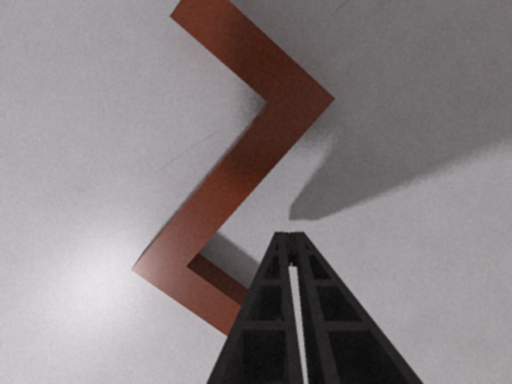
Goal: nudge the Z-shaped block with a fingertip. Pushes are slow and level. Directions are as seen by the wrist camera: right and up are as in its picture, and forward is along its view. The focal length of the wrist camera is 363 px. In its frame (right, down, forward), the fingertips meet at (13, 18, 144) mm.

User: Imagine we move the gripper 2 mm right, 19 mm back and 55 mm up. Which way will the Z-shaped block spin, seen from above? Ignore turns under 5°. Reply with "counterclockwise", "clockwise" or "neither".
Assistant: counterclockwise

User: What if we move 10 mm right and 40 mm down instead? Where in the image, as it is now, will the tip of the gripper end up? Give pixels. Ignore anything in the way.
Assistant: (315, 338)

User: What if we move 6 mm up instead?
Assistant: (288, 222)

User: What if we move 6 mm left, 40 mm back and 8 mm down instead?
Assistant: (281, 285)
